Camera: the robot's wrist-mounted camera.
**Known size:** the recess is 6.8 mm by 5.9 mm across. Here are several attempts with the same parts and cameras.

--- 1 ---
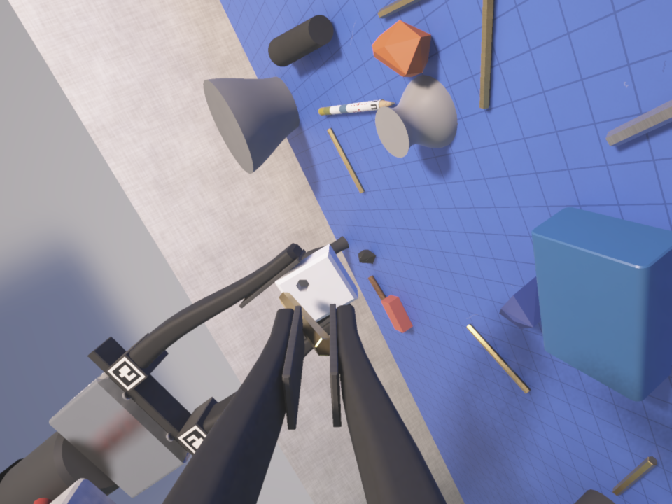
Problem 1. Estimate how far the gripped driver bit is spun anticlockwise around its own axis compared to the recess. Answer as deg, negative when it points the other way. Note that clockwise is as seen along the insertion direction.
-10
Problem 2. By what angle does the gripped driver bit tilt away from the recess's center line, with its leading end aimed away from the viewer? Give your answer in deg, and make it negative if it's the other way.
+14
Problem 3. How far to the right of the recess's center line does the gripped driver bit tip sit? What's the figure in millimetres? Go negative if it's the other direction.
-6.2
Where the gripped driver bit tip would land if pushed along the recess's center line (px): [288, 289]
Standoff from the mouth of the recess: 10.6 mm

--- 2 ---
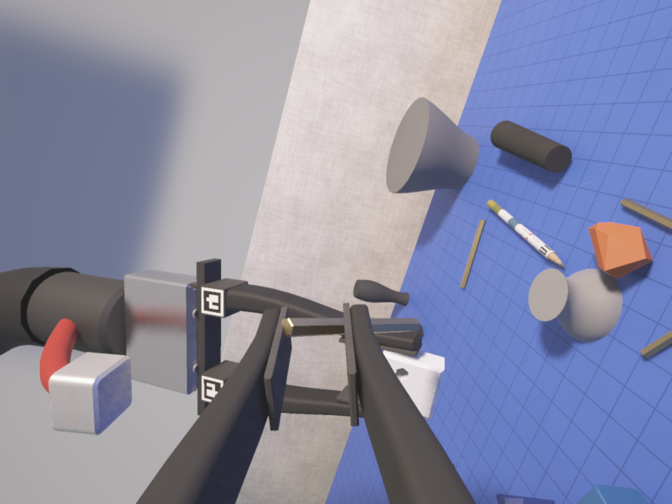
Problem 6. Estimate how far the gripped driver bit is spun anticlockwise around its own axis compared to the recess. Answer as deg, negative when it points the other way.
0
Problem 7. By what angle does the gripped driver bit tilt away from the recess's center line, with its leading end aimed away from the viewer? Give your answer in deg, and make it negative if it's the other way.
+10
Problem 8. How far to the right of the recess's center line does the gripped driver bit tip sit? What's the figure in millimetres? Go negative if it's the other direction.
+0.7
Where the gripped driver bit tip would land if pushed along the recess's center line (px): [417, 310]
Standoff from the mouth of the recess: 20.9 mm
